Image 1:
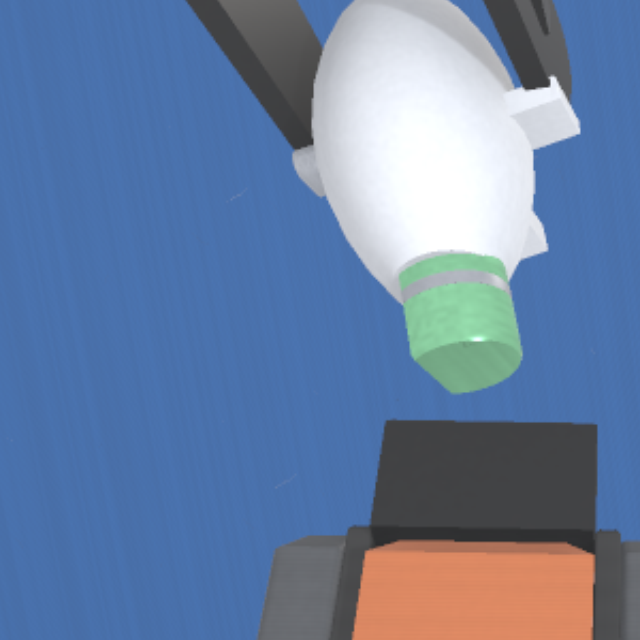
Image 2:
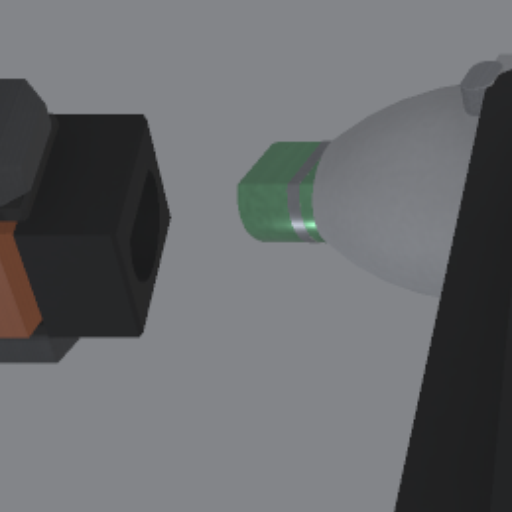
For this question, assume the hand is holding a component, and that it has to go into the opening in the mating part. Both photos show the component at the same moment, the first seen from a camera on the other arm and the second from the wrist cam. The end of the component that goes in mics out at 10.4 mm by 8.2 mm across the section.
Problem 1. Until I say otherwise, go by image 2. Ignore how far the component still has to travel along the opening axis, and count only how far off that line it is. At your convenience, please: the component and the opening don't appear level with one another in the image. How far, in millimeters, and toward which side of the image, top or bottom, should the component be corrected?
Toward the bottom, 4 mm
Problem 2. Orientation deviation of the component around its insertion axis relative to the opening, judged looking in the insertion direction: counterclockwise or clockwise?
clockwise
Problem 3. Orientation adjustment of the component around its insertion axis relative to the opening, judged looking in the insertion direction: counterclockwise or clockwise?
counterclockwise
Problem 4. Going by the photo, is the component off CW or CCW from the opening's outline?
It's off 18° CW.
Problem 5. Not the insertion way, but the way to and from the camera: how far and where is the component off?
2 mm too close to the camera
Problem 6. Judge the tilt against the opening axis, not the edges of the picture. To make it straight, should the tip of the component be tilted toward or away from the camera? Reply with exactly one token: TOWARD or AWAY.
TOWARD
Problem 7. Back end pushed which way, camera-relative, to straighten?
Away from the camera.
